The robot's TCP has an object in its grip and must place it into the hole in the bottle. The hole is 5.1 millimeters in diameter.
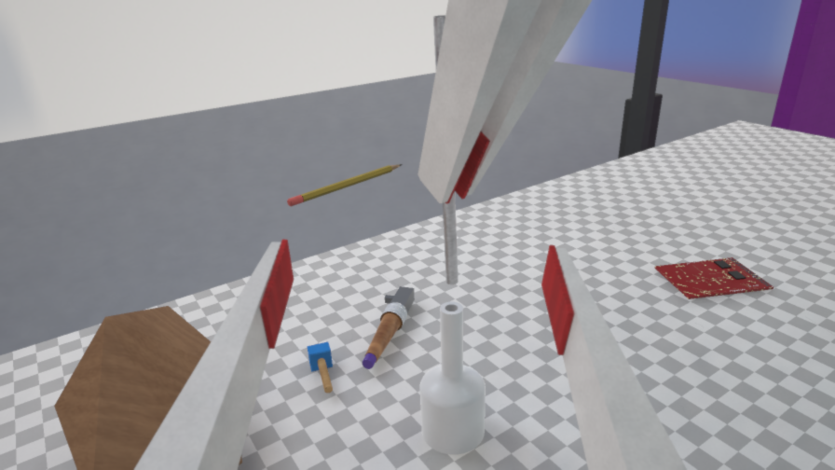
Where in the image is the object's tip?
(452, 281)
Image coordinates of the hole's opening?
(451, 307)
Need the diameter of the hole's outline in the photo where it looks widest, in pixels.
13 px
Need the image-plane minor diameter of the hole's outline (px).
7 px
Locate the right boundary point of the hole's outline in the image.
(458, 307)
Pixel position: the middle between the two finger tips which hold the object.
(443, 187)
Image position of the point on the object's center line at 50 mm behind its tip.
(446, 151)
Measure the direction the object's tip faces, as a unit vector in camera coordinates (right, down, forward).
[0.06, 0.89, 0.46]
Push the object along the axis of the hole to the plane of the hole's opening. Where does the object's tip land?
(452, 318)
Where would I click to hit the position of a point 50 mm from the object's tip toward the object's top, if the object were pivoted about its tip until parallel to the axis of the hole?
(450, 150)
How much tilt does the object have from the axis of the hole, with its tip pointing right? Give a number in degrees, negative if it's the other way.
2
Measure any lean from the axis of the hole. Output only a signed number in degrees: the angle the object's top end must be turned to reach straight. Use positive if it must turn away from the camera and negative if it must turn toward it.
2
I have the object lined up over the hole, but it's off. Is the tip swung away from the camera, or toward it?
Away from the camera.
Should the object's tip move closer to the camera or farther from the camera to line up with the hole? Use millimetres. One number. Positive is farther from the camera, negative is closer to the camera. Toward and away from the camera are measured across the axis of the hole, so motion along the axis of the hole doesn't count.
7.1
